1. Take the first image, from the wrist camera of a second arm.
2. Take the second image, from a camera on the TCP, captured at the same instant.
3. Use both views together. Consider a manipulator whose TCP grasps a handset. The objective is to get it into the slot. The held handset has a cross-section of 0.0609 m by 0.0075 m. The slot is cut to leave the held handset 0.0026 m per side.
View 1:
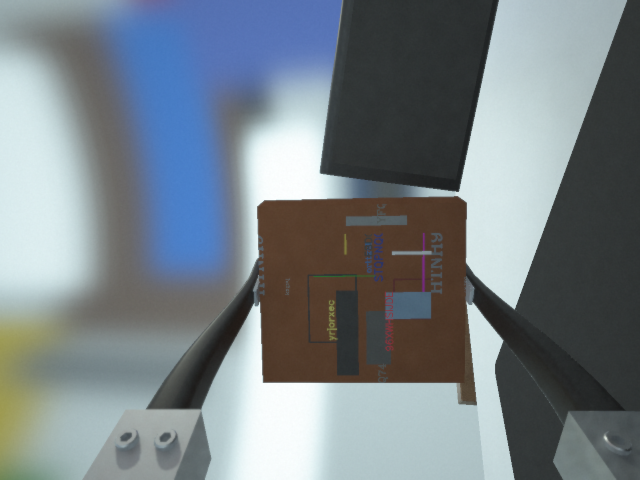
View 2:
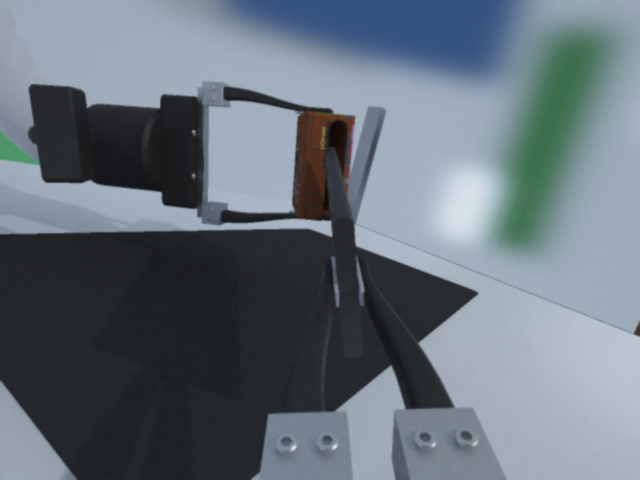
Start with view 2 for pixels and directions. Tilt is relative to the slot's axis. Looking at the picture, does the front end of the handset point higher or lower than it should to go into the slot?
higher

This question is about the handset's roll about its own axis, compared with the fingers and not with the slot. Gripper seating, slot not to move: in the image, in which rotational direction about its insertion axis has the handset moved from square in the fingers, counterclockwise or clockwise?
Counterclockwise

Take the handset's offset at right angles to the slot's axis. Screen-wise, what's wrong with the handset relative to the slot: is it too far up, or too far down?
It's too far down on the screen.

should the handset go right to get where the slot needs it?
yes

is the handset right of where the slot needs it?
no

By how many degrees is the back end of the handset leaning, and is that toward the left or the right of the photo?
7°, toward the left.

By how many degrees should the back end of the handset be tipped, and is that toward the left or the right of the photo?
7°, toward the right.

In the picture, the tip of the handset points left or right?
right

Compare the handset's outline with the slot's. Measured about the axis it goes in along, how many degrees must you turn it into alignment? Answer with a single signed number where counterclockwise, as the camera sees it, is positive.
-11 degrees

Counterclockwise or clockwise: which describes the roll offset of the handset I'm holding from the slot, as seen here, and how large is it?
Counterclockwise, 11°.
